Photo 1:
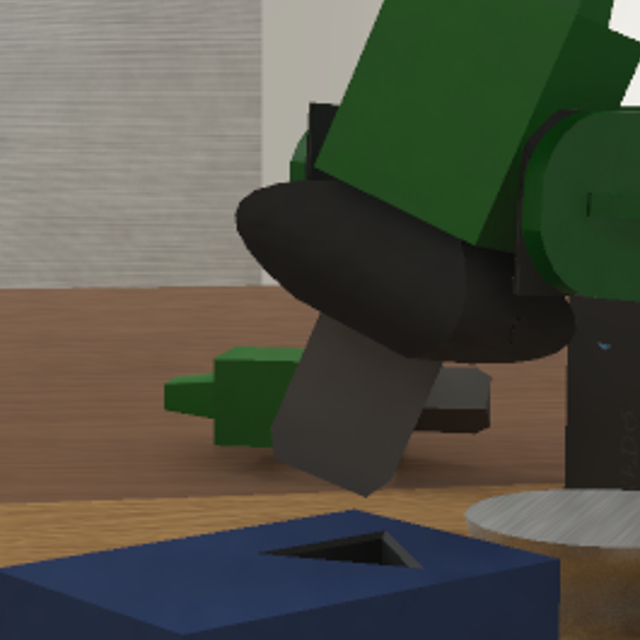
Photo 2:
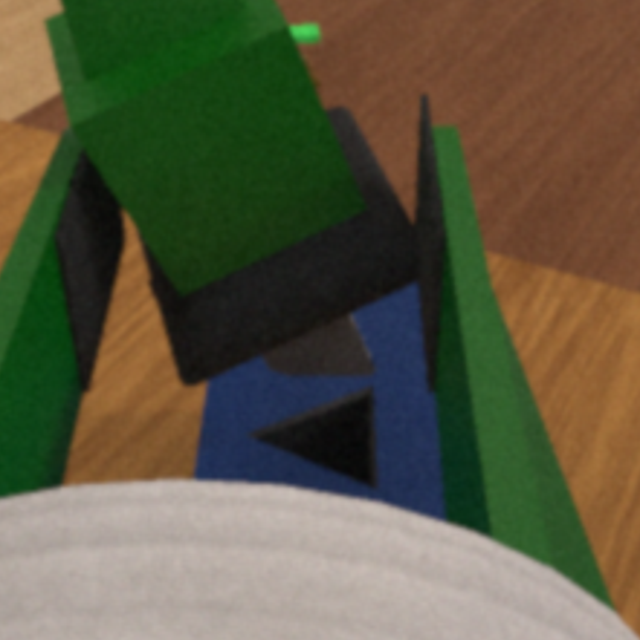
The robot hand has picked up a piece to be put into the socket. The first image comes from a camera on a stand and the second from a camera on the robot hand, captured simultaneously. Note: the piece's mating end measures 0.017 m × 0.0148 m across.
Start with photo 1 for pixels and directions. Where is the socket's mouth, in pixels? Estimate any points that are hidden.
[354, 550]
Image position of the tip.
[321, 472]
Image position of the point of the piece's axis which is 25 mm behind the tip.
[395, 301]
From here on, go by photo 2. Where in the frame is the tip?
[335, 356]
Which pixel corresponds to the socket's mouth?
[331, 434]
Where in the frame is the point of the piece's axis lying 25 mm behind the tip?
[282, 255]
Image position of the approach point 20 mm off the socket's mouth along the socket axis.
[331, 333]
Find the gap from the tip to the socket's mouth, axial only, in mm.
11.3
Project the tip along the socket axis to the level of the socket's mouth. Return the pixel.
[335, 411]
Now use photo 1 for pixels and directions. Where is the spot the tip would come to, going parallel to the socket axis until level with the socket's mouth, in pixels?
[321, 555]
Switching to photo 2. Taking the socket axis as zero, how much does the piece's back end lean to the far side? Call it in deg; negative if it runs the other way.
-15
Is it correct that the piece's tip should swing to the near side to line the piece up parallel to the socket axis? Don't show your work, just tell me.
yes
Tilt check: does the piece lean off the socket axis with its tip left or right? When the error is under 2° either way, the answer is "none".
right
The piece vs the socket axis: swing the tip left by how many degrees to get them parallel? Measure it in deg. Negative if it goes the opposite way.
17
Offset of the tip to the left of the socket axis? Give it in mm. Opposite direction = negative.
-0.6
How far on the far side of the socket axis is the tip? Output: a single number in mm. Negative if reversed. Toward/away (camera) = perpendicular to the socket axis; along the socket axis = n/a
5.3
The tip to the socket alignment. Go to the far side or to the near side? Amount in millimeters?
5.3 mm to the near side
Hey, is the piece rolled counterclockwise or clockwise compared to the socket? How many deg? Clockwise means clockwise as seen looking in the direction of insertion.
16° counterclockwise
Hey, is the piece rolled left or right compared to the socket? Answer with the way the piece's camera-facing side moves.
right
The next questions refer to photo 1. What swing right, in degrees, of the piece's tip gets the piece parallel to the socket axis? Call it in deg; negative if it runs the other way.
22
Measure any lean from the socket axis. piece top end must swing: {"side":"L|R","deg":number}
{"side":"L","deg":22}
